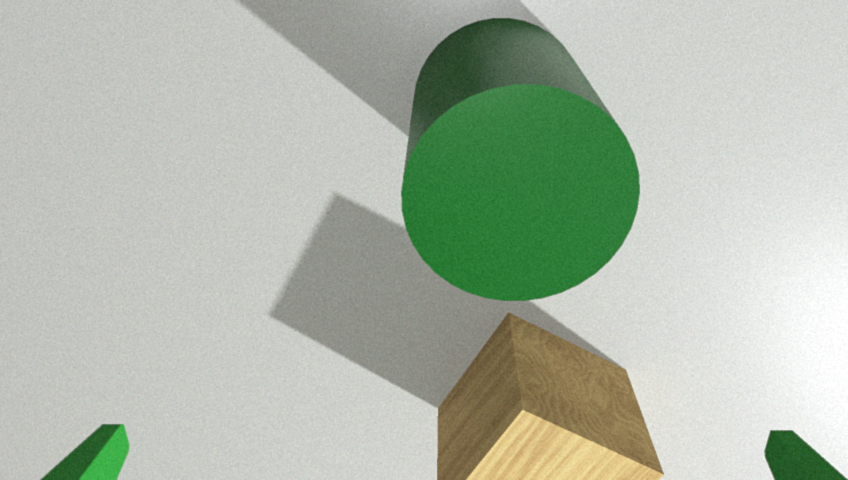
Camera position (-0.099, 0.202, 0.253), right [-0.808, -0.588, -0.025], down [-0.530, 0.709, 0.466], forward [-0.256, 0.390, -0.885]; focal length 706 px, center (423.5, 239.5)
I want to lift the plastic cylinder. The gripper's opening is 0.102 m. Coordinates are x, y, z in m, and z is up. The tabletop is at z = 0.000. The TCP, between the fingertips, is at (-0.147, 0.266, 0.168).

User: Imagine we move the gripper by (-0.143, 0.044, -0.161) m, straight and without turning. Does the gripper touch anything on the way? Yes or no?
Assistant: Yes
